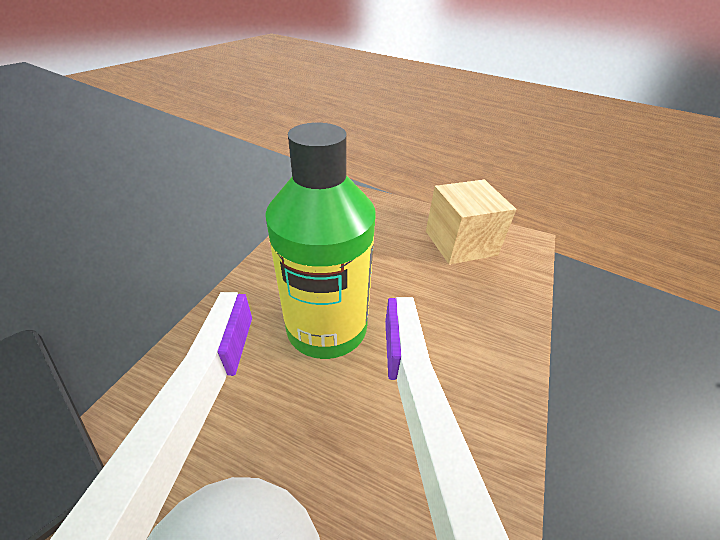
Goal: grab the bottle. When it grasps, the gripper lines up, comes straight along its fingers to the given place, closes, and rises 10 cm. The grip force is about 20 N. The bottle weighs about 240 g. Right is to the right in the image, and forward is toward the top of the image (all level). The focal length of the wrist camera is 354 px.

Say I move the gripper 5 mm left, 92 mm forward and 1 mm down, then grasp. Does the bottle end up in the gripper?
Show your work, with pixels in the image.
Open fingertips: [284, 159] and [366, 162]
Their height above the table: 137 mm
Way in: clear.
The fingers overlap it by 4 mm from their tips.
They meet a corner or a slope.
That's too steep for friction to hold.
Answer: No.
